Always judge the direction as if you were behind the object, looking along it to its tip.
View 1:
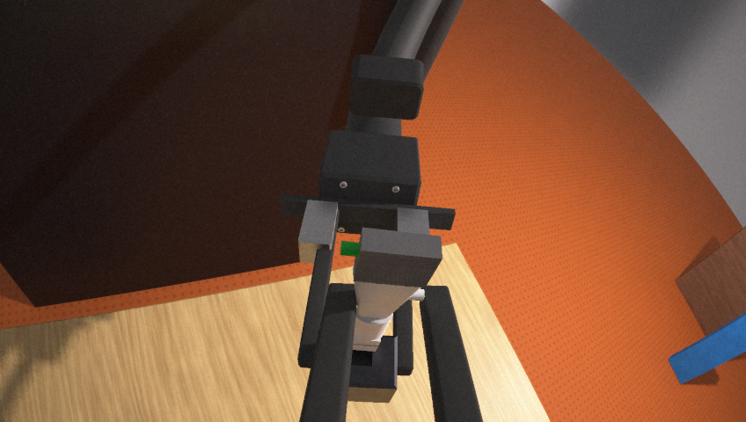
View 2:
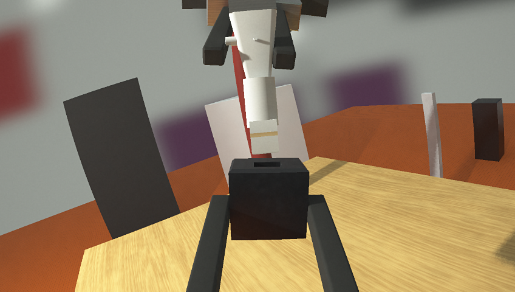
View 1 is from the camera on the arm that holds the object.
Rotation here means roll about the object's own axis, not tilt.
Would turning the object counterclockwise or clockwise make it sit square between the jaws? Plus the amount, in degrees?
0 degrees
